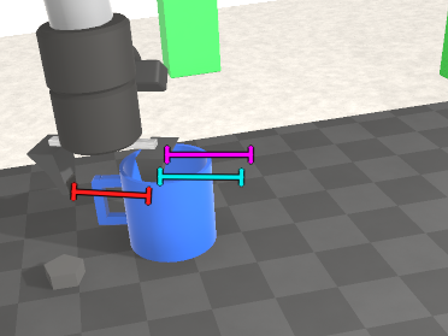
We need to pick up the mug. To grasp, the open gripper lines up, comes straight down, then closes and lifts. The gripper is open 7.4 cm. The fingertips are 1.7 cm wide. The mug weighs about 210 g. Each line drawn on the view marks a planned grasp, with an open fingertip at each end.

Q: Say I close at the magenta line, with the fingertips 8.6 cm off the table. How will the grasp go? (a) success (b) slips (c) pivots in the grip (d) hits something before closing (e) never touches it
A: e
